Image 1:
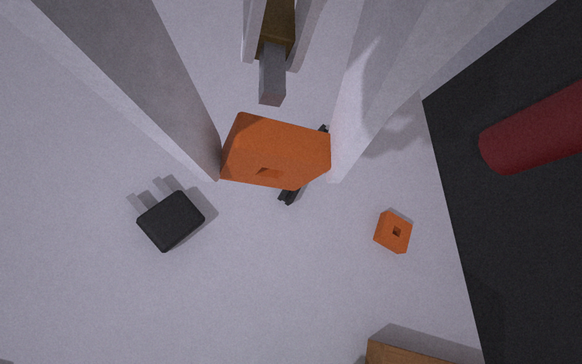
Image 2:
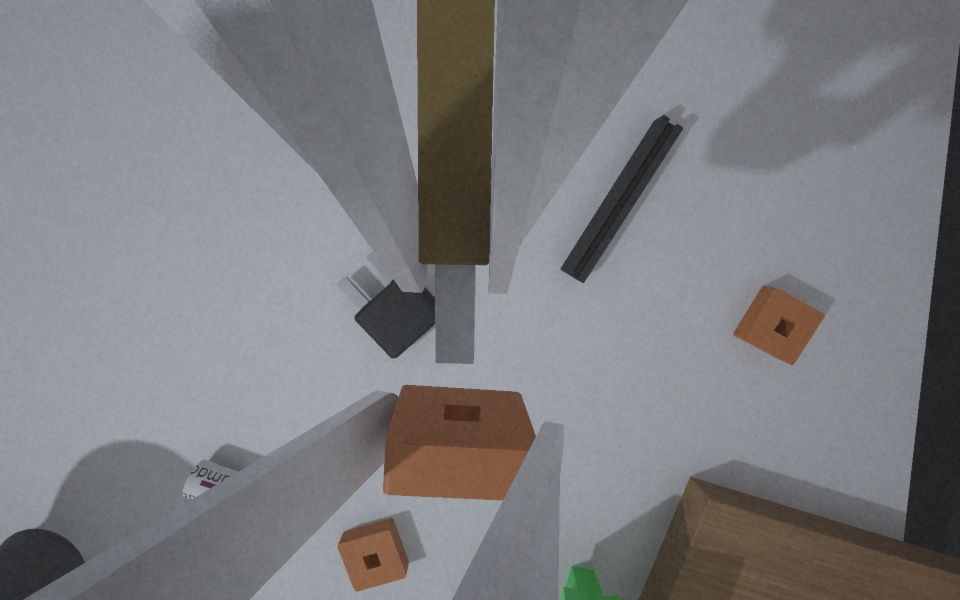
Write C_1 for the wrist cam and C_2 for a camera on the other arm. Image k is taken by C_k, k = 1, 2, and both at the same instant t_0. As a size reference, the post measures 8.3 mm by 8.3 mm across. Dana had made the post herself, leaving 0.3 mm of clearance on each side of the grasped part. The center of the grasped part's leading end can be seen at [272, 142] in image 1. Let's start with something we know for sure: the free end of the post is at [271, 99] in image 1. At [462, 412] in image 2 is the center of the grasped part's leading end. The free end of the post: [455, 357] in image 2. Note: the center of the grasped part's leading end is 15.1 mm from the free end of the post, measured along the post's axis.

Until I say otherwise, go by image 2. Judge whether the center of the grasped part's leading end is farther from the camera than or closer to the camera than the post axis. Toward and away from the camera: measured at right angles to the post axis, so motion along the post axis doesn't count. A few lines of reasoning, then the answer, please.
Image 2: leading end at [462, 412], post at [455, 357]
Image 1: leading end at [272, 142], post at [271, 99]
Let g be the gap along the axis, d the offset away from image 2's camera, and s the offset to the right in image 2
s ≈ 1.8 mm
In image 2 it looks 13.1 mm out along the axis: 0.95 g - 0.3 d = 13.1
In image 1 it looks 15.2 mm out along the axis: 0.84 g + 0.52 d + 0.17 s = 15.2
Solving: g = 15.1 mm, d = 4.2 mm
So: Farther
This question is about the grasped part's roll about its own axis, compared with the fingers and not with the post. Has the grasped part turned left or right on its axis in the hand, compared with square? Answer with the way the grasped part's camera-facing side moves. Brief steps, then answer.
Across its leading end, its midline runs from [394, 408] to [529, 416]
Square in the fingers, that would run from [402, 398] to [528, 427]
So it's rolled about 22° right
So: Right
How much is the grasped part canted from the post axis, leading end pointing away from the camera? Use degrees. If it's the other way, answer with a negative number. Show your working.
Leading end at [462, 412]
10 mm back along its center line: [459, 451]
If it were straight, that would be at [462, 451]
The difference has a component of 0.1 px farther from the camera
At about 2.03 px/mm, that's 0.1 / 2.03 = 0.0 mm
Its rear end leans asin(0.0 / 10) = 0° that way
So: 0
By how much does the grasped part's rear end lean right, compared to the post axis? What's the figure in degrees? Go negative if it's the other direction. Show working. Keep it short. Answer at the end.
Leading end at [462, 412]
10 mm back along its center line: [459, 451]
If it were straight, that would be at [462, 451]
The difference has a component of 2.8 px left
At about 4.09 px/mm, that's 2.8 / 4.09 = 0.7 mm
Its rear end leans asin(0.7 / 10) = 4° that way, so its leading end points right
So: -4
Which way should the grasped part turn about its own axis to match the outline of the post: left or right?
Left
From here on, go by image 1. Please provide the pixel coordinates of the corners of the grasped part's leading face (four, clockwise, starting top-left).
[238, 110], [334, 134], [295, 164], [221, 150]
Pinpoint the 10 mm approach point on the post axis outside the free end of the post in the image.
[271, 124]
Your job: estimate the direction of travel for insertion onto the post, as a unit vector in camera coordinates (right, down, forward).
[-0.02, -0.96, 0.29]
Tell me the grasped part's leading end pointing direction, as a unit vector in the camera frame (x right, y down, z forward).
[0.05, -0.95, 0.31]
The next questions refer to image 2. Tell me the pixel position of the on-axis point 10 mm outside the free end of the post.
[455, 399]
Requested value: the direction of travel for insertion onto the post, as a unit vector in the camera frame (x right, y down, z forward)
[0.02, -0.98, -0.18]
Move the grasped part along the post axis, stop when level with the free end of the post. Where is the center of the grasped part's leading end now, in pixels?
[463, 352]
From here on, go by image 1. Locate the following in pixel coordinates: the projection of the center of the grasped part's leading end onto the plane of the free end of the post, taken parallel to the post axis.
[272, 106]
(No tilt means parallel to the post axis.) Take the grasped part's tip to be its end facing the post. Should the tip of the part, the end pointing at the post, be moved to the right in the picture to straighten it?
No
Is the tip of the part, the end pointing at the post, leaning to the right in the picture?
Yes
